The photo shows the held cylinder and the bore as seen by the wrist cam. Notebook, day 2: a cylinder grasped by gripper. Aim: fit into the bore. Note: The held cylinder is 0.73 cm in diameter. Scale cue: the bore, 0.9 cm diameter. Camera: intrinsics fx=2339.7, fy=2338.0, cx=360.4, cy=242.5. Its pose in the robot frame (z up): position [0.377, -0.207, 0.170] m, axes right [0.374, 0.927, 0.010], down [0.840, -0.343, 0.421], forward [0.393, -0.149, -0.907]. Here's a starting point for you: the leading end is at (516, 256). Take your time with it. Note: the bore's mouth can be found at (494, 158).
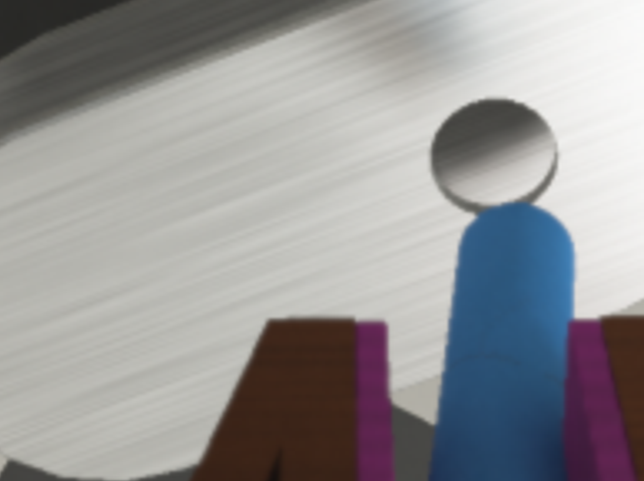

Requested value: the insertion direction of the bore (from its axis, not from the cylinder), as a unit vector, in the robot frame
[0.00, 0.00, -1.00]
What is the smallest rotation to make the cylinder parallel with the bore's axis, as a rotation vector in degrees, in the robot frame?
[-5, 2, 0]
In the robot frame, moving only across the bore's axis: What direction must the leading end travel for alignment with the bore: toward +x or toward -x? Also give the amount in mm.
+x, 1.4 mm
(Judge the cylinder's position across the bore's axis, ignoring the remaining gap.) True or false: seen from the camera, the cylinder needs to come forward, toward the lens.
False
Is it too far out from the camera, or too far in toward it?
Too far in toward the camera, 1.5 mm.
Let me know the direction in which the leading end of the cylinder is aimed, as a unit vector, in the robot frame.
[0.04, 0.10, -0.99]
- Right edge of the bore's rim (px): (558, 147)
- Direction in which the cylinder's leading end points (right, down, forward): [0.09, -0.42, 0.90]
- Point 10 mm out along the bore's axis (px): (503, 217)
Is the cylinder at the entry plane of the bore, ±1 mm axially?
No
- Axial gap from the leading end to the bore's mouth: 19.2 mm
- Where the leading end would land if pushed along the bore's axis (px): (496, 137)
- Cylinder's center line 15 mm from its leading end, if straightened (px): (535, 370)
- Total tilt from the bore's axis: 6°
